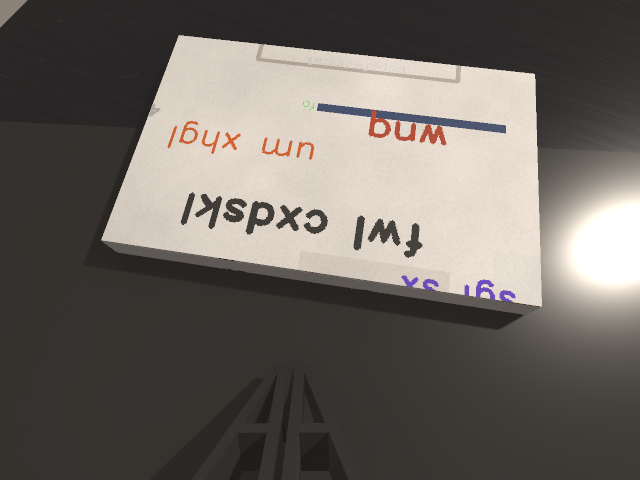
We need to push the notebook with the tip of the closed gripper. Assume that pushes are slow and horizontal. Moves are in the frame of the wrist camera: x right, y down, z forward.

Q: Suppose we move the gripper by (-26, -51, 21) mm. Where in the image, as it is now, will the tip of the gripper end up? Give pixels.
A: (216, 195)

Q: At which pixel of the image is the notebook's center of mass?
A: (333, 160)

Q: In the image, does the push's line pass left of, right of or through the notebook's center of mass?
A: Left of it

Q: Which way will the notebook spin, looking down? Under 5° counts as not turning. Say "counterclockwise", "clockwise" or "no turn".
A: clockwise
